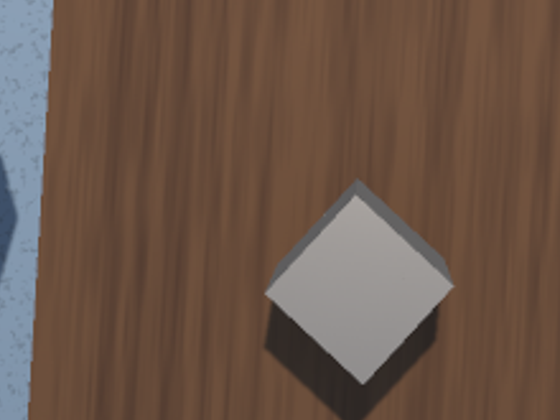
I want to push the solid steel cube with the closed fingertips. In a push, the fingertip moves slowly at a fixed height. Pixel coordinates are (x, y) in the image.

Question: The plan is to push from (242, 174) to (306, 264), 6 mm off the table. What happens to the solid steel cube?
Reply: It slides, and turns counterclockwise by about 30° (seen from above).
